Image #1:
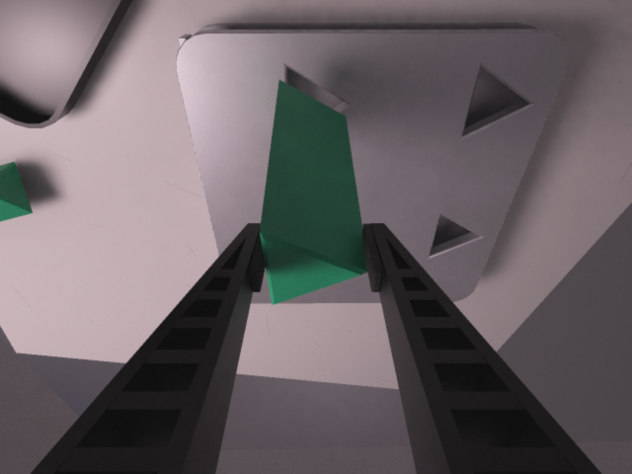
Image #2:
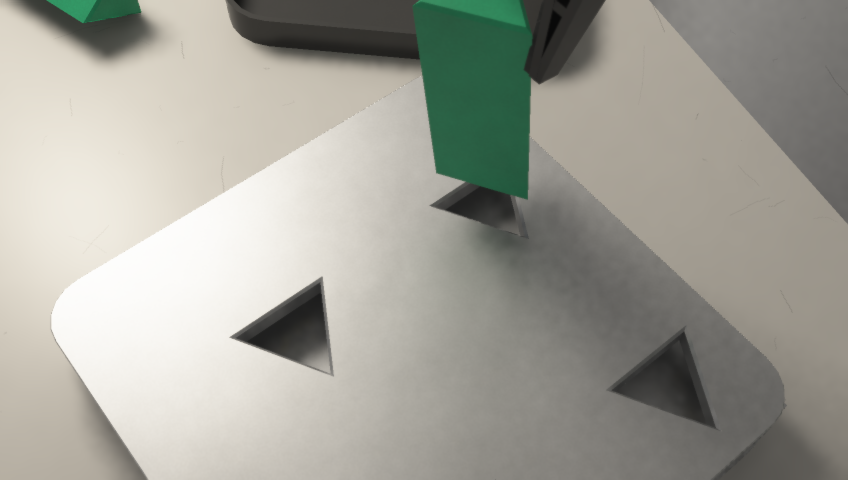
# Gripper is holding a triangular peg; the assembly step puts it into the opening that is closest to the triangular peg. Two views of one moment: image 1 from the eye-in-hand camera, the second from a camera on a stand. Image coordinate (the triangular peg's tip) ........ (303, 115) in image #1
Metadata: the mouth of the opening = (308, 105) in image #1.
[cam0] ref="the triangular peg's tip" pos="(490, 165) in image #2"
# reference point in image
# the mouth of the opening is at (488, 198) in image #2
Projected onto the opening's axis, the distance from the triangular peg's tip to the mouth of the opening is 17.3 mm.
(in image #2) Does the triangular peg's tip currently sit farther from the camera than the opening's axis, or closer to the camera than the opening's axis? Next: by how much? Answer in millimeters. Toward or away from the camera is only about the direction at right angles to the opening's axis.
farther, 2.3 mm

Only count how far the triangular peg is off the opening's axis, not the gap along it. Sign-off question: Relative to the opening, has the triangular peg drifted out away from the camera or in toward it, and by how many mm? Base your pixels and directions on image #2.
Out away from the camera, 2.3 mm

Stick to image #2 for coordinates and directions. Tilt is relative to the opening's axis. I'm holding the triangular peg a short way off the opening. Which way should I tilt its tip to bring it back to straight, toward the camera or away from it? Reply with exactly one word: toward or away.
toward

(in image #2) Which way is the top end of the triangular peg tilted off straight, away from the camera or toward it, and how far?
Toward the camera, 6.2 degrees

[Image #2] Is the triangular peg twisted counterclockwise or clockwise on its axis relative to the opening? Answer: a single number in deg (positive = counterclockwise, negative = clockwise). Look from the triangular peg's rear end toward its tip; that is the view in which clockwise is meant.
0.0

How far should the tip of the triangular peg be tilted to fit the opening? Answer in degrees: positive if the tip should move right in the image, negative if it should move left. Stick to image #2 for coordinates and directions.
-5.1°

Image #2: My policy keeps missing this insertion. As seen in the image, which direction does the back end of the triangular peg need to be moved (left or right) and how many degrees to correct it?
Right, 5.1 degrees

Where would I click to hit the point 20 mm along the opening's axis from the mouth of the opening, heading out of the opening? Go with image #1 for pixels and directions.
(308, 119)

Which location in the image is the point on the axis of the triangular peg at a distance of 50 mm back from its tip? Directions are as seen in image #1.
(302, 184)

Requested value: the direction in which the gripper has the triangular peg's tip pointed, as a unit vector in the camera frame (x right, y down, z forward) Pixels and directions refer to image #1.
[-0.02, -0.73, 0.68]

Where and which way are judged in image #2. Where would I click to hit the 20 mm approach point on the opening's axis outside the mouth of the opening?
(493, 166)

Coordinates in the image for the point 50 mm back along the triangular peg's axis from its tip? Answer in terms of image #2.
(487, 80)

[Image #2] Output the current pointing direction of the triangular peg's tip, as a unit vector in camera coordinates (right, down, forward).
[0.08, 0.45, 0.89]

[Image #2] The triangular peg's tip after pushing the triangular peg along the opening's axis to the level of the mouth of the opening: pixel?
(487, 193)

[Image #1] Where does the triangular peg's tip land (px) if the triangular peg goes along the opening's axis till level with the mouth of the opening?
(303, 102)
